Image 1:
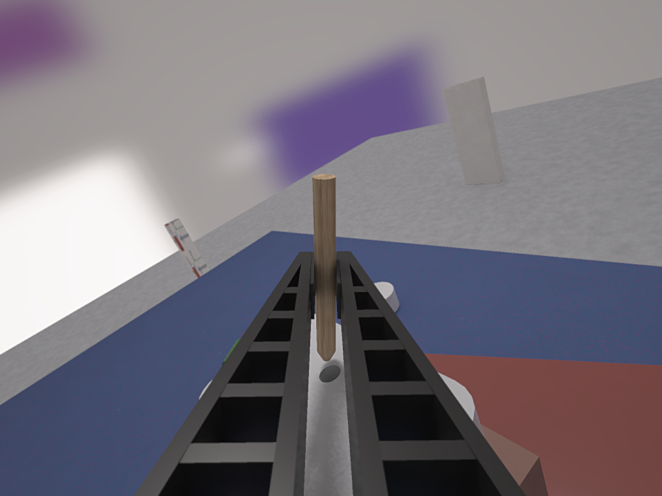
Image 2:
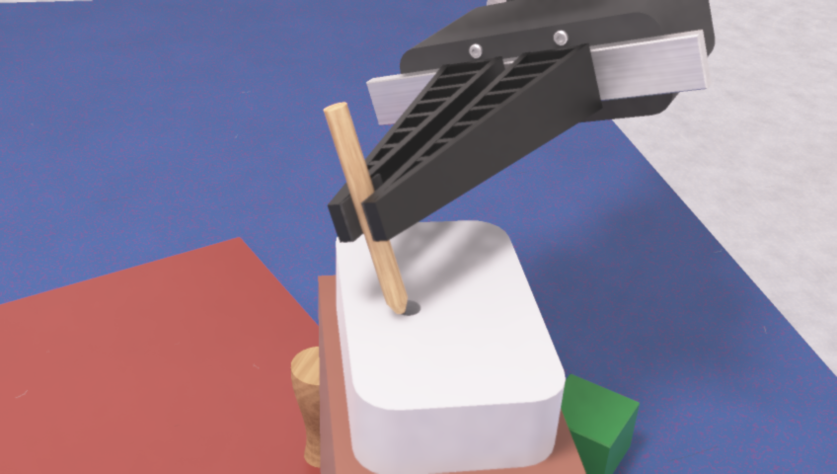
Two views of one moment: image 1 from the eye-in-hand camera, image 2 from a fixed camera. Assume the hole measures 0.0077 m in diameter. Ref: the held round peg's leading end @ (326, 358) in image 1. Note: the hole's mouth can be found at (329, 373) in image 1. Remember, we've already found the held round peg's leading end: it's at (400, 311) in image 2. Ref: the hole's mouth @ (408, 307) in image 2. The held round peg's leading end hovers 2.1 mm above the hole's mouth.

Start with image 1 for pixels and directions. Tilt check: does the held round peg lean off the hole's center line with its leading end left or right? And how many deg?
Left, 20 deg
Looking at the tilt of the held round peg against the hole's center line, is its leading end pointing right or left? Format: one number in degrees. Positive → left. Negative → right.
20
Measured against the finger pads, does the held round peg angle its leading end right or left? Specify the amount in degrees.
0 deg
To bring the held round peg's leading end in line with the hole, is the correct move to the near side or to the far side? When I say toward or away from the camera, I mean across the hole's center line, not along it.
Near side
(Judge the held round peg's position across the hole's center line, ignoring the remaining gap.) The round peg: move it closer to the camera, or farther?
Closer
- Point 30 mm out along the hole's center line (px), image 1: (293, 301)
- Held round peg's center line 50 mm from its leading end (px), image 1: (324, 220)
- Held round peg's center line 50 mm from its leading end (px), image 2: (349, 151)
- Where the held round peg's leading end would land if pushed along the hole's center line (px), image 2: (400, 317)
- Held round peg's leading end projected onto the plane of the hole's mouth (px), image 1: (328, 363)
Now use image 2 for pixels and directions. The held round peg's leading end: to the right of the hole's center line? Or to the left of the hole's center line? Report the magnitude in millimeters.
Left, 2 mm
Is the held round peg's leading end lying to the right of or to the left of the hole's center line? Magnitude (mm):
Left, 2 mm
